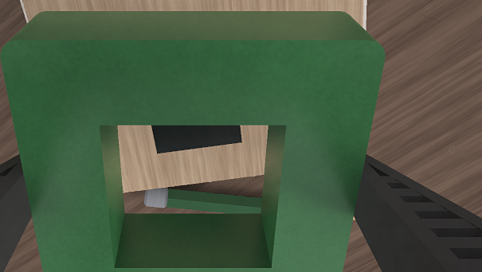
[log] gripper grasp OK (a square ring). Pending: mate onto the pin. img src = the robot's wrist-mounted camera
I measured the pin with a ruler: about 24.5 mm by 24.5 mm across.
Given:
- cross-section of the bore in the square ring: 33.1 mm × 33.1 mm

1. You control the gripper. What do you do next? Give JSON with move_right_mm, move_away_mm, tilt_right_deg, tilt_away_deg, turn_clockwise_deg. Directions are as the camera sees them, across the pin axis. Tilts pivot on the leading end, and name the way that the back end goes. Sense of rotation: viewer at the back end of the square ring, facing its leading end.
{"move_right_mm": 0.2, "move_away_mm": 1.0, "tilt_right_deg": 0, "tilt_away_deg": 0, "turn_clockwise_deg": -8}
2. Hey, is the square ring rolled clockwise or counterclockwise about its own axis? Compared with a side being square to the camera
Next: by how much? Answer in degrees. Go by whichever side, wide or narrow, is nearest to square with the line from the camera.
0°
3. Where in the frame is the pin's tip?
[193, 108]
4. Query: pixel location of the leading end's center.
[192, 153]
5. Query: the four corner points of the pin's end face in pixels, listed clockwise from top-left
[140, 72], [232, 59], [242, 142], [157, 153]
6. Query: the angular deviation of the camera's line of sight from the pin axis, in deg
24°
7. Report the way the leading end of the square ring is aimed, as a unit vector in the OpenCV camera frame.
[0.00, -0.52, 0.85]
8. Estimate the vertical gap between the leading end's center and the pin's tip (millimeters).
27.6 mm
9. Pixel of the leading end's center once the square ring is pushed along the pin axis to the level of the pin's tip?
[192, 105]
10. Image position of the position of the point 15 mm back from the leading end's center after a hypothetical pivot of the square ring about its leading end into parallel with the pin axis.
[193, 189]
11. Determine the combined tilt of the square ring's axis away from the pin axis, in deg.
0°
